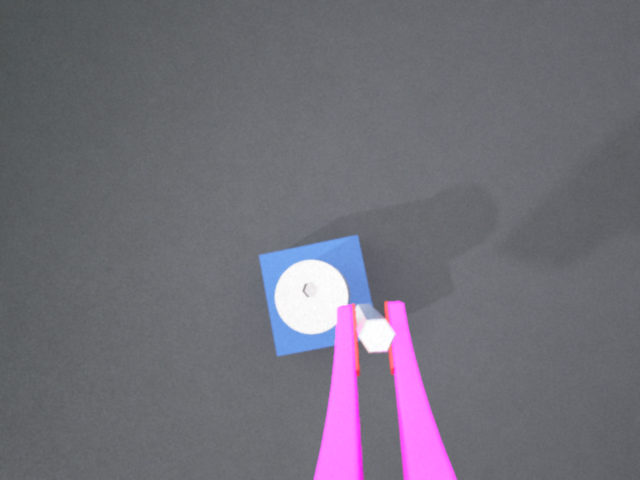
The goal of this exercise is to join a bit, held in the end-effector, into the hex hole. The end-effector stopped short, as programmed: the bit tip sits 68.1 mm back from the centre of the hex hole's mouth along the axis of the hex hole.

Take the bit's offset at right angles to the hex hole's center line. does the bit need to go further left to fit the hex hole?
yes
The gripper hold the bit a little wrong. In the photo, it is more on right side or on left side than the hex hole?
Right side
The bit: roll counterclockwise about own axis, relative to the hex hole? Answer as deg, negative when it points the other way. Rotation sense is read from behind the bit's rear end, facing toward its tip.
-7.2
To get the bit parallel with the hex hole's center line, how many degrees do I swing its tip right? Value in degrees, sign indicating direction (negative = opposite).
3.1
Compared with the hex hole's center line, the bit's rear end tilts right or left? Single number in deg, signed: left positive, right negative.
-3.1
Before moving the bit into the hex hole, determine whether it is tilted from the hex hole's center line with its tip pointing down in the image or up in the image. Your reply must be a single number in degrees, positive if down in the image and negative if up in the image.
-0.7
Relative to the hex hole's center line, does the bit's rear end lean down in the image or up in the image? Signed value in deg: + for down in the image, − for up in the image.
0.7
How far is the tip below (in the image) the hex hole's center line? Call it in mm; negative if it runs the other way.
7.2
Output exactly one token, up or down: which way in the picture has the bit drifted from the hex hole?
down
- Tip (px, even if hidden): (364, 313)
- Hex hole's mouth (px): (310, 289)
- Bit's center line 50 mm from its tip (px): (374, 331)
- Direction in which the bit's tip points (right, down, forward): [0.05, 0.09, 1.00]
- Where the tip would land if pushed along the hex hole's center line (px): (365, 304)
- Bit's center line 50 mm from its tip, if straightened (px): (362, 328)
